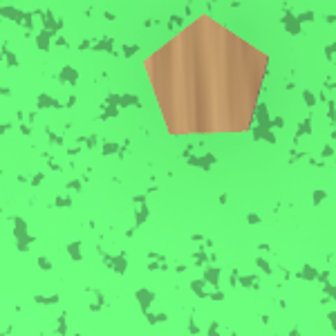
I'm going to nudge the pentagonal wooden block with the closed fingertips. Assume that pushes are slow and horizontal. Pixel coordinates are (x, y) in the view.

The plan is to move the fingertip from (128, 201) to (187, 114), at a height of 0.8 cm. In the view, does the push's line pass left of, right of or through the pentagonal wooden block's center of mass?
Through it

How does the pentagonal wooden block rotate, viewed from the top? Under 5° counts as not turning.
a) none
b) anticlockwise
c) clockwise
a
